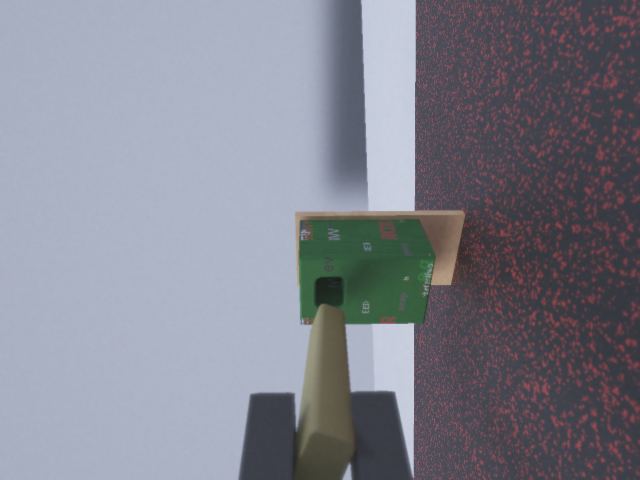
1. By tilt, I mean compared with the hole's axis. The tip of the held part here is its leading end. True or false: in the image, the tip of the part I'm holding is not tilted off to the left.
True

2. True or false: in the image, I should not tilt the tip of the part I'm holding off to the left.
False

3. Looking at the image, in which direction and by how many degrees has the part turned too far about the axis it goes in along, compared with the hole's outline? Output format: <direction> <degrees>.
clockwise 20

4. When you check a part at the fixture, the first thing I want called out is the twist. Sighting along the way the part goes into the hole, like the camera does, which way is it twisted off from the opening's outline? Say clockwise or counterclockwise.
clockwise

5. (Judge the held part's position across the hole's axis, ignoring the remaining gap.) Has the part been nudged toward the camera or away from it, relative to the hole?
Away from it

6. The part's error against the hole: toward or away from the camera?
Away

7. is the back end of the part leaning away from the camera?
no

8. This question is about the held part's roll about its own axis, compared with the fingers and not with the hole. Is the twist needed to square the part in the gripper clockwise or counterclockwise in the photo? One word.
counterclockwise

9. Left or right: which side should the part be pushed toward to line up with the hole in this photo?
right

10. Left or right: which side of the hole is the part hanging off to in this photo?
left
